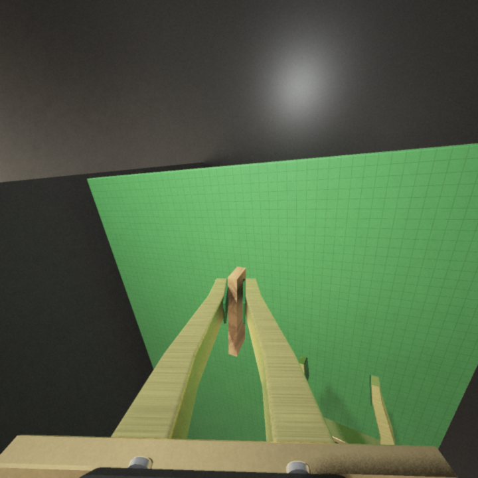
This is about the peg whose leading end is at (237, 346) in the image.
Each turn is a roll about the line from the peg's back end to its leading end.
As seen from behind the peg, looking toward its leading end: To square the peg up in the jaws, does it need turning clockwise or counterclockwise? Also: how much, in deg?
counterclockwise, 19°

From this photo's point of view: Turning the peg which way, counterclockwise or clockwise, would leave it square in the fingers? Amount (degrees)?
counterclockwise, 19°

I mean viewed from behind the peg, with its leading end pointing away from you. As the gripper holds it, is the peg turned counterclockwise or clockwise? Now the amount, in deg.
clockwise, 19°

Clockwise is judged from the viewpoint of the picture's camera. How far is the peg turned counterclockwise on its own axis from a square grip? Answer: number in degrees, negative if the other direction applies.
-19
